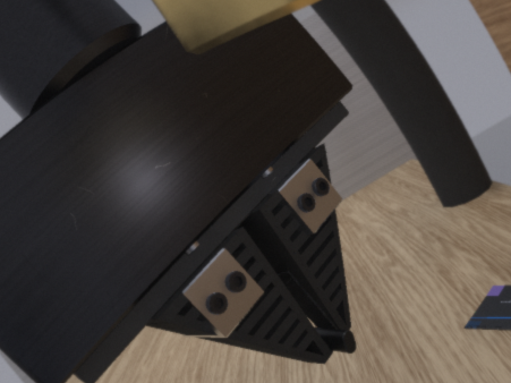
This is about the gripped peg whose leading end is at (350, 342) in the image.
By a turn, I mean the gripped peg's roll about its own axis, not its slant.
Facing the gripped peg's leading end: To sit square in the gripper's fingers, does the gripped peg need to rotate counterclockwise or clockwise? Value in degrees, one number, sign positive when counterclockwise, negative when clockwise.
25
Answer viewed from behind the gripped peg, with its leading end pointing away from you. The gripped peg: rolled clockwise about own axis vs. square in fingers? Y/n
No
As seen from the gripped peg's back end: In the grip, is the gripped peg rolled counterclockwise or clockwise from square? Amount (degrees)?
Counterclockwise, 25°
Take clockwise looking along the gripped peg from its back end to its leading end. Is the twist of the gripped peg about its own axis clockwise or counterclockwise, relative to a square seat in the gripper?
Counterclockwise
